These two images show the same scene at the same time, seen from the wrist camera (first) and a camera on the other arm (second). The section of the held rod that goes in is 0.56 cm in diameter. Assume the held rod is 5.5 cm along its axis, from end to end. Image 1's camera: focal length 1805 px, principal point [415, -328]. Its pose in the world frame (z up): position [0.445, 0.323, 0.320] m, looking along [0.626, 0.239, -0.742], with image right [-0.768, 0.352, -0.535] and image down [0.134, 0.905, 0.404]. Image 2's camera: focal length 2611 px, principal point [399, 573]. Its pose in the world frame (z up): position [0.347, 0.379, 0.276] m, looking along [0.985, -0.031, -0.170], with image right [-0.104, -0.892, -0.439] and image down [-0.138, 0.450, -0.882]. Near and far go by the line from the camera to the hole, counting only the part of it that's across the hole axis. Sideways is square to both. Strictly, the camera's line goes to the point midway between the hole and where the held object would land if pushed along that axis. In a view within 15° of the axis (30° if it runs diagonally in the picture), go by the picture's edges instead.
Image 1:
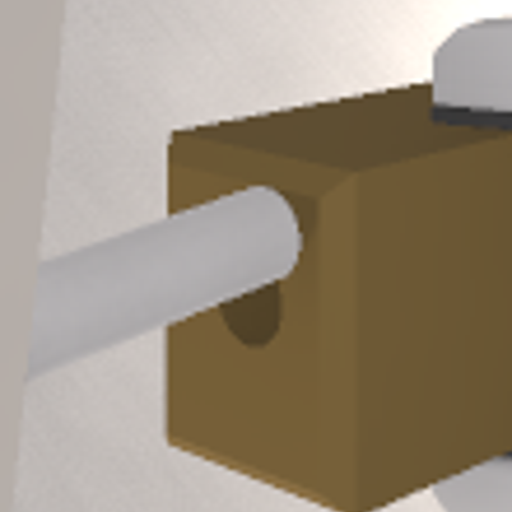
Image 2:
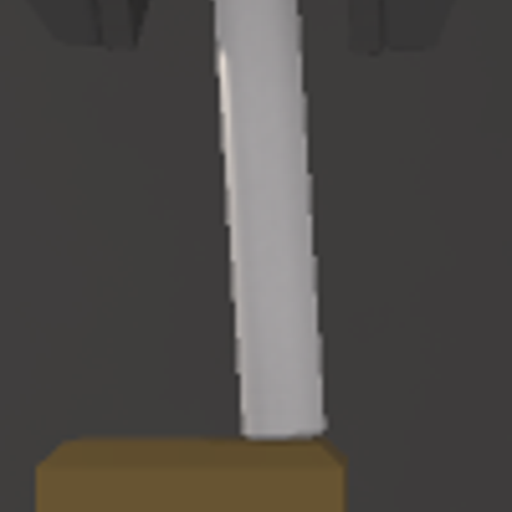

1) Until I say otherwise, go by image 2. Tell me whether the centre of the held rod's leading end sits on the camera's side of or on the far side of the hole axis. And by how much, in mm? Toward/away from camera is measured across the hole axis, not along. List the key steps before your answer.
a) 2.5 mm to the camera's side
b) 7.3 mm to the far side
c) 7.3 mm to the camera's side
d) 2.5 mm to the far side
Image 2: tip at [284, 435], hole at [220, 440]
Image 1: tip at [269, 231], hole at [249, 297]
Let g be the gap along the axis, d the offset away from image 2's camera, and s the offset to the right in image 2
s ≈ 4.4 mm
In image 2 it looks 0.3 mm out along the axis: 1.0 g + 0.03 d = 0.3
In image 1 it looks -2.1 mm out along the axis: 0.76 g + 0.61 d - 0.2 s = -2.1
Solving: g = 0.4 mm, d = -2.5 mm
Answer: a
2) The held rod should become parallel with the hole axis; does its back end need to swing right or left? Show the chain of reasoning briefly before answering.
Tip at [284, 435]
20 mm back along its center line: [264, 139]
If it were straight, that would be at [283, 140]
The difference has a component of 18.6 px left
At about 14.84 px/mm, that's 18.6 / 14.84 = 1.3 mm
Its back end leans asin(1.3 / 20) = 4° that way, so its tip points right
Answer: right
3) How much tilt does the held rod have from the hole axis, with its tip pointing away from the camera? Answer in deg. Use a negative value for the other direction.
4
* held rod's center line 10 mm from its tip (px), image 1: [147, 277]
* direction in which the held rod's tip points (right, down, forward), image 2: [0.06, 0.99, 0.15]
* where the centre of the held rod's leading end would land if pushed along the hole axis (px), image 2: [284, 441]
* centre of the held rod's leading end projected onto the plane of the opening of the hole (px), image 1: [274, 230]
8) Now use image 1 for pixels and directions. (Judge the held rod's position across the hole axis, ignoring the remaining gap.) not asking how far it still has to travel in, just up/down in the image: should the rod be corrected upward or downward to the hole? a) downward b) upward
a
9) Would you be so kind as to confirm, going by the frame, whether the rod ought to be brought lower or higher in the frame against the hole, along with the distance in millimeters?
Lower, 3.4 mm
